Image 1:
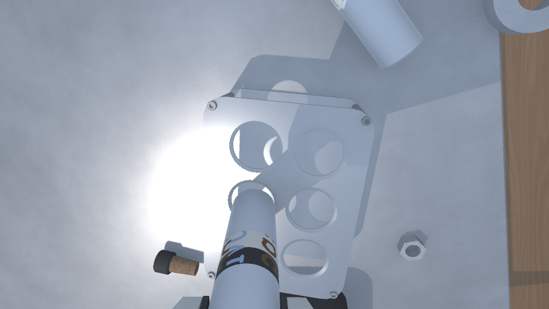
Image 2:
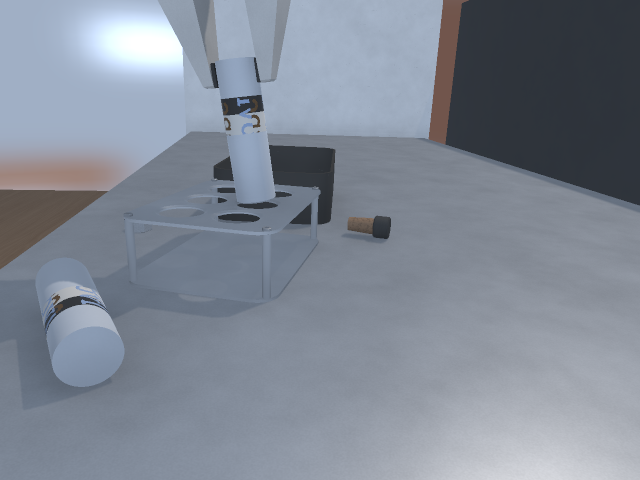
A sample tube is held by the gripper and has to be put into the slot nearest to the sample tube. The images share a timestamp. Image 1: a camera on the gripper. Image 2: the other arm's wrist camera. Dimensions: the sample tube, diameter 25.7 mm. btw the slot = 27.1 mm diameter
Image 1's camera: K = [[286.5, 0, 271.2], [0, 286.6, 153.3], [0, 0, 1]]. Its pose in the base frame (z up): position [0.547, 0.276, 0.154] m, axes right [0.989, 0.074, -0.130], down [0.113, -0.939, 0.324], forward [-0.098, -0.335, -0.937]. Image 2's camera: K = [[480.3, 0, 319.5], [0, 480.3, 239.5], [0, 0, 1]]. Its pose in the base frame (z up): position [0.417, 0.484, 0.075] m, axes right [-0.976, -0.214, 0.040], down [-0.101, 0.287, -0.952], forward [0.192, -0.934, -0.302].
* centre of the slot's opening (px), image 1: [252, 203]
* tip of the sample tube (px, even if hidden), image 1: [253, 207]
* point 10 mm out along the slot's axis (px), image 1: [249, 211]
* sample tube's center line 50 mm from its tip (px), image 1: [248, 263]
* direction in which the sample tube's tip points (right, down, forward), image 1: [-0.02, -0.32, 0.95]
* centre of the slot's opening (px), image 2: [257, 203]
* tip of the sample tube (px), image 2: [256, 199]
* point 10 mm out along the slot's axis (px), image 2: [257, 188]
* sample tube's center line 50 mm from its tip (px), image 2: [245, 123]
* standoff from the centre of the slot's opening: 1.8 mm
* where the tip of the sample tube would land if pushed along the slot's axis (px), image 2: [256, 202]
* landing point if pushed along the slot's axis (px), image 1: [254, 205]
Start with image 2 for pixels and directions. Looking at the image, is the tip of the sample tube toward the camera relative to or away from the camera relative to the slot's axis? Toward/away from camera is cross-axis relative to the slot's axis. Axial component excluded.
away
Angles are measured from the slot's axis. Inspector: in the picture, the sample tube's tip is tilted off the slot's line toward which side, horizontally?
Right
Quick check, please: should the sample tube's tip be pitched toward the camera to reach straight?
No
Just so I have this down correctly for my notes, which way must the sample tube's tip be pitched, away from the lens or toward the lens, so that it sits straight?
Away
